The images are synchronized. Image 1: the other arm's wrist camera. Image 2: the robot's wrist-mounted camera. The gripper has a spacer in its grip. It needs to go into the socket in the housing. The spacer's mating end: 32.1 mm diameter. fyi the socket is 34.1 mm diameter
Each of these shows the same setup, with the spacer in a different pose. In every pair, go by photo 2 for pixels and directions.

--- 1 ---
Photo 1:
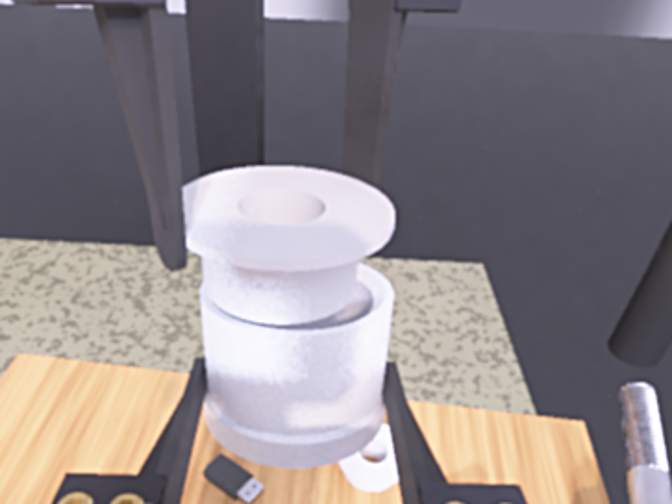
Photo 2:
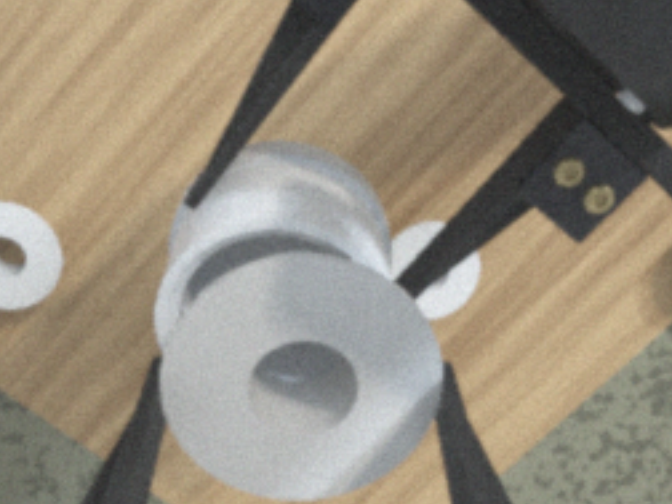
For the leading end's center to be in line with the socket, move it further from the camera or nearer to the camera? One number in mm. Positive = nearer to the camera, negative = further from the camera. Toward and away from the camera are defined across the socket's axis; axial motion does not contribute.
0.1
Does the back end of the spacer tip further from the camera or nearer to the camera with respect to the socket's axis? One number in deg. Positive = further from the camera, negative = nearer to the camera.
-6
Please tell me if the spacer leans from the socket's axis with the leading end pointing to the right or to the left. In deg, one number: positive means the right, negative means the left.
-3
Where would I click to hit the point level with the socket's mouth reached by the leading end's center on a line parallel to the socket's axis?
x=299, y=330

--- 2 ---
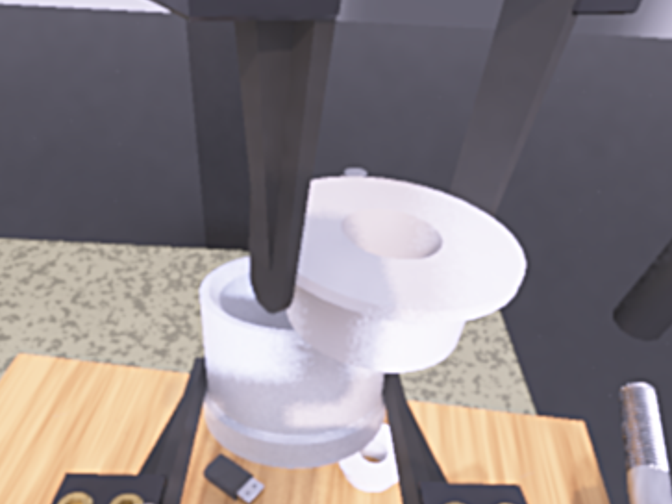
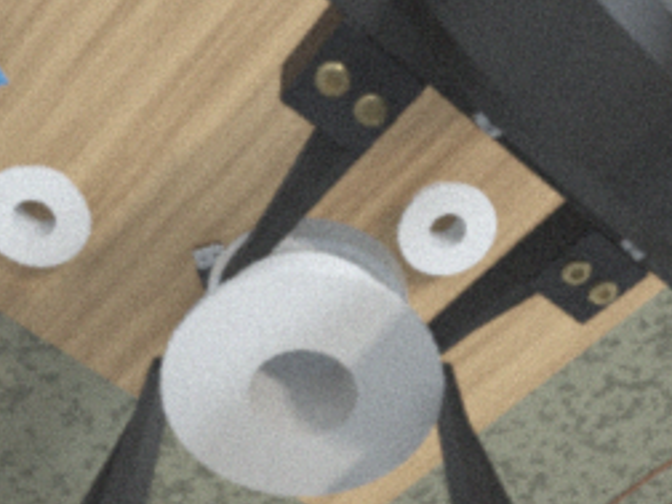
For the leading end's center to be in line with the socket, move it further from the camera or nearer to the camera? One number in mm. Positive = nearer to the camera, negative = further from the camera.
-23.3
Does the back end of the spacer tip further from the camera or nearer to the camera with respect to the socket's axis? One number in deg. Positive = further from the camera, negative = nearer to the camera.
-10
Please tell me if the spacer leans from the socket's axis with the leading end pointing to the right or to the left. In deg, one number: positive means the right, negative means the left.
-1
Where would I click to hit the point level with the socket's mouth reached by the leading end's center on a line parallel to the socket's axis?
x=304, y=320

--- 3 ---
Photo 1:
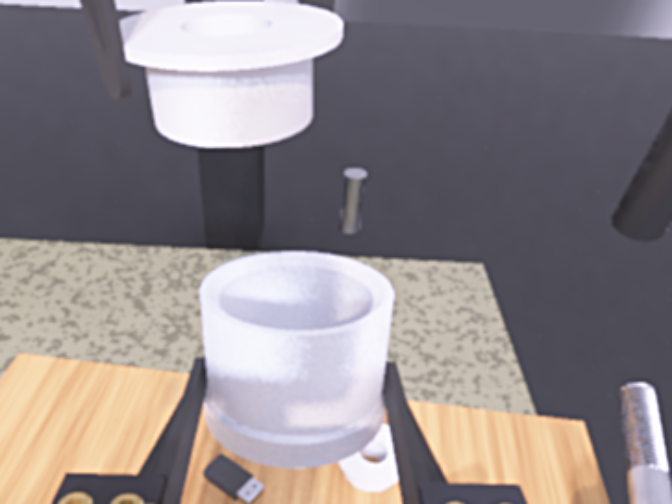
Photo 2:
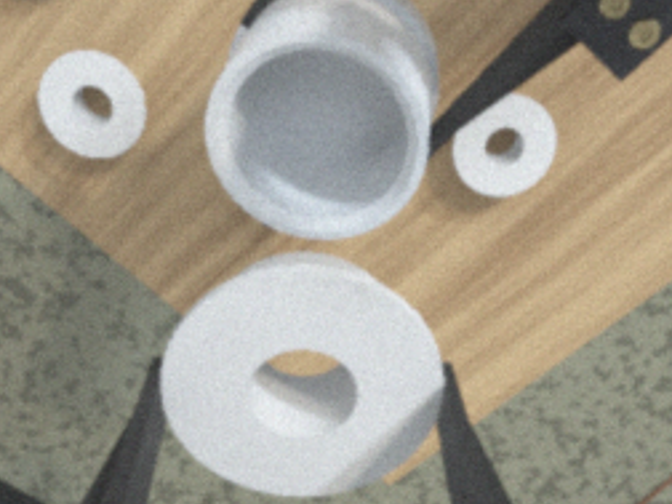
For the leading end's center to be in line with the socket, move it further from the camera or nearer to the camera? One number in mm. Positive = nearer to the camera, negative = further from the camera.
18.2
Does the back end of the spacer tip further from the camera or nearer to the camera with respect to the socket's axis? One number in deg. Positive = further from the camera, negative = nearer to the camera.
-9
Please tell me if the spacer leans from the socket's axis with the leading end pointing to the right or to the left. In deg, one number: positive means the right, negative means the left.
-6
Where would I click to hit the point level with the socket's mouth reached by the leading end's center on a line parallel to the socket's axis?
x=327, y=233

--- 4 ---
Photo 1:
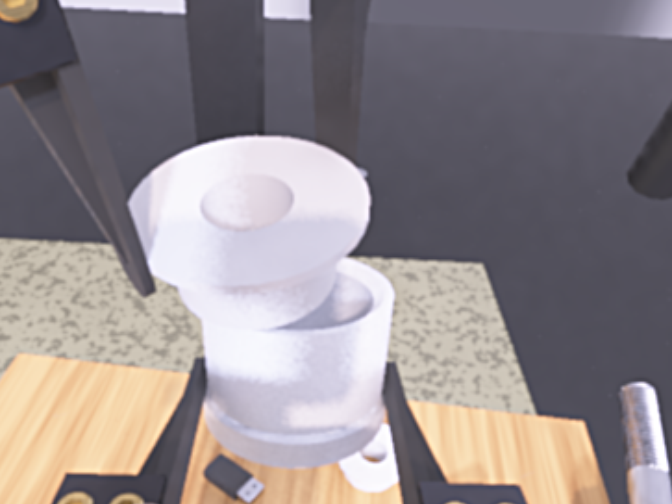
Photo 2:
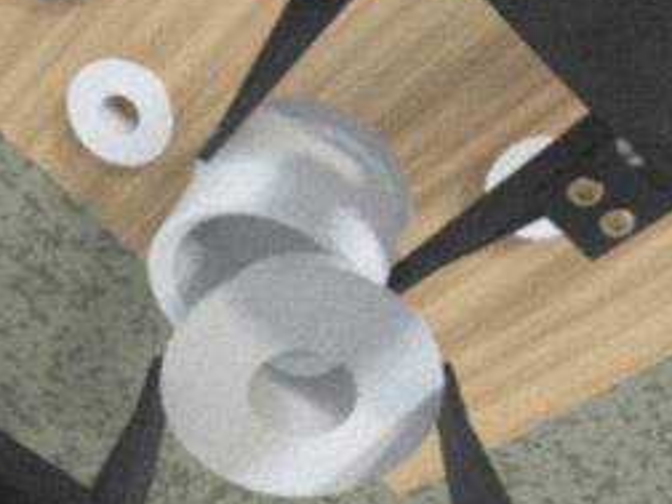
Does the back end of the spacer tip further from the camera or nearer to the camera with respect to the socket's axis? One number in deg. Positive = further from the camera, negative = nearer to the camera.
-16
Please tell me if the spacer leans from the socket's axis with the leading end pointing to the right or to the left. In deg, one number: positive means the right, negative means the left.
-10
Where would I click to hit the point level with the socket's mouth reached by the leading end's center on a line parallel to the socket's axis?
x=314, y=310
